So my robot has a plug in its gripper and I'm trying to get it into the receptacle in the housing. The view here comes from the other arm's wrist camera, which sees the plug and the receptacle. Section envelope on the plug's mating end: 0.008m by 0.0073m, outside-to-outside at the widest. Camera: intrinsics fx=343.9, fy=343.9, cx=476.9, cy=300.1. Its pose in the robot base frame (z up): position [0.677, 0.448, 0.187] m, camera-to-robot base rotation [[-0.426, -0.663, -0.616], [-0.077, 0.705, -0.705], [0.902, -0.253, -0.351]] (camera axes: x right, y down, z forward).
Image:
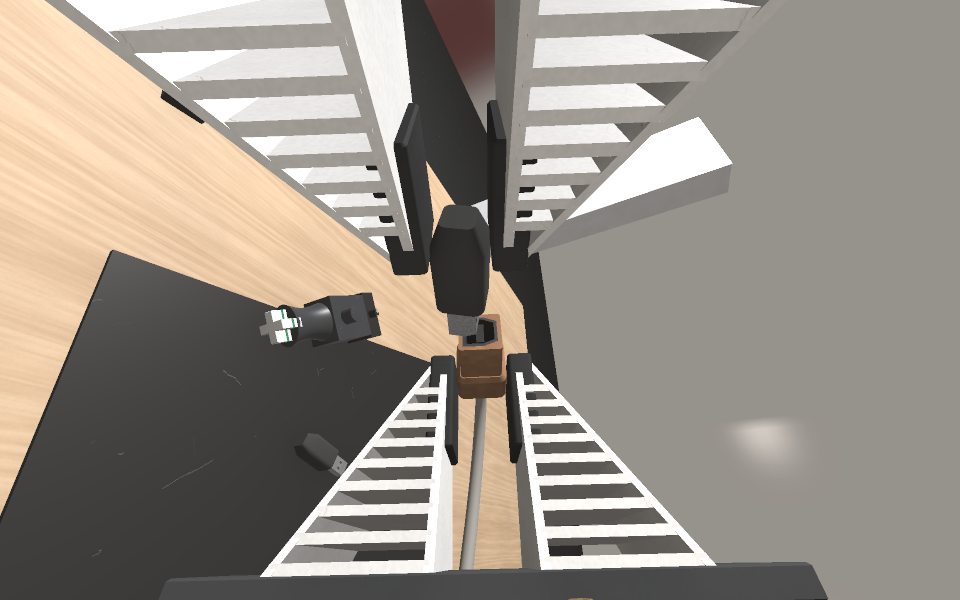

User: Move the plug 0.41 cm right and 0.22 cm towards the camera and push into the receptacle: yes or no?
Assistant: No. Tilt the plug's tail end 5.1 degrees away from the camera, pivoting on its tip. Turn it 10.5 degrees counterclockwise, as seen from its tail end. Then make that move, and push it straight in.
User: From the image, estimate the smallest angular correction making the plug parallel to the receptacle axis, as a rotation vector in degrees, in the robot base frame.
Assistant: [2, 2, -4]
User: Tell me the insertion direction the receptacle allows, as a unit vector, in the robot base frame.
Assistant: [-0.92, 0.00, -0.40]
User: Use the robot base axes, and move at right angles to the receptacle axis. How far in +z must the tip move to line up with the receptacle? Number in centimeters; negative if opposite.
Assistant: 0.40
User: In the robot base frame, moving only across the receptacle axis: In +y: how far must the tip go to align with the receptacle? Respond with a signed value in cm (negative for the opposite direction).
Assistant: 0.17
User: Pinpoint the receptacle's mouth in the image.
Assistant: (479, 331)
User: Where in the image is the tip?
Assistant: (464, 324)
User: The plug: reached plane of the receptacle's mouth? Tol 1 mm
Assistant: Yes
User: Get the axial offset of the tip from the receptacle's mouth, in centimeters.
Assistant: 0.05
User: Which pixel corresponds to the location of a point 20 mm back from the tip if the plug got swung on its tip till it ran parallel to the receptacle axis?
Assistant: (460, 270)
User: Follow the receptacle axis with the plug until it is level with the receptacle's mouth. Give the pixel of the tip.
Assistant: (464, 326)
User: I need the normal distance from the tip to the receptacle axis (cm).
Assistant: 0.47
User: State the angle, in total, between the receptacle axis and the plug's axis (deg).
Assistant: 5.2
